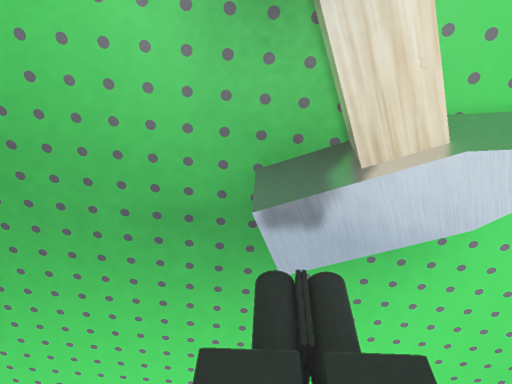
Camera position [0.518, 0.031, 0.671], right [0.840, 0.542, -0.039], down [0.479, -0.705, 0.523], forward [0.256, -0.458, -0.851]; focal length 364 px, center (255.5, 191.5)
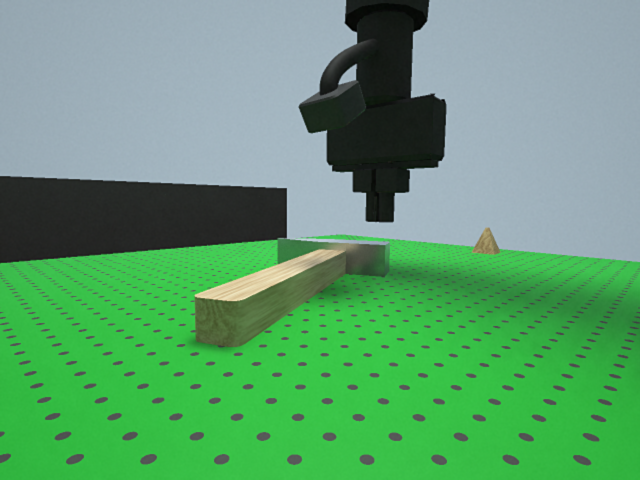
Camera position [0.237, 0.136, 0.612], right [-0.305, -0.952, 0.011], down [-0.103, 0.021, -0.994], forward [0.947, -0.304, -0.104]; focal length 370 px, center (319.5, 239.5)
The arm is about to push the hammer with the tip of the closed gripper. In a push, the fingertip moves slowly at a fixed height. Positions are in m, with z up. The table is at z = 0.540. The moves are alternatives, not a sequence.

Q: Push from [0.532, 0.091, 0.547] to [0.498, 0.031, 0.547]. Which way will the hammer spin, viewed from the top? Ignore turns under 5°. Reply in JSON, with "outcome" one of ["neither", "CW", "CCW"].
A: {"outcome": "CCW"}

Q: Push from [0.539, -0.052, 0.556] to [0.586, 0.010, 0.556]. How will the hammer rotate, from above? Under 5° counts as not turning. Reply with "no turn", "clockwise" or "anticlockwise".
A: no turn

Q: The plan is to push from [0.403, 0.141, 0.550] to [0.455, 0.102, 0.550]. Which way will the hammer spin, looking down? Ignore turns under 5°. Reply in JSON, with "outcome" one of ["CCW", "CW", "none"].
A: {"outcome": "none"}
